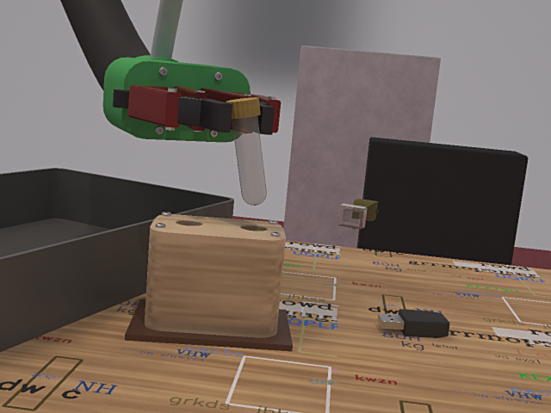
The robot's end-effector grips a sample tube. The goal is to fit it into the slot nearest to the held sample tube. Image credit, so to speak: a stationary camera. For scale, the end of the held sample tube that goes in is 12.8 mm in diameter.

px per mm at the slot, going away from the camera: 0.4
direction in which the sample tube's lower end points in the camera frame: [0.12, 0.97, 0.23]
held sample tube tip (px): [255, 204]

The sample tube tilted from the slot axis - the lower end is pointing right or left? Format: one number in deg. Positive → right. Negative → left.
12

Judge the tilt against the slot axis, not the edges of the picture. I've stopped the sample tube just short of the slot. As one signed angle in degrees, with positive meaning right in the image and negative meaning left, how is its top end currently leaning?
-12°
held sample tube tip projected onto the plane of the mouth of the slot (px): [253, 227]

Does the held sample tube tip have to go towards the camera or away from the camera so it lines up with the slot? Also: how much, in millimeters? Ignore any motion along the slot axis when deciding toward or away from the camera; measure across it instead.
Can't tell exactly from this view: probably between 7.0 mm towards and 3.0 mm away. I'd look again from closer, or from another side.
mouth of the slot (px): [253, 227]
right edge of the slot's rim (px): [266, 228]

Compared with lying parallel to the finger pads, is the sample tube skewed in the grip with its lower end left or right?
right

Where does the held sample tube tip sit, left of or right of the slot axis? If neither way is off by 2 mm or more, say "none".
none

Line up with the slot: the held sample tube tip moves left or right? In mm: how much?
0.1 mm right
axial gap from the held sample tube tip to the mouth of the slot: 12.0 mm
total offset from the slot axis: 0.1 mm
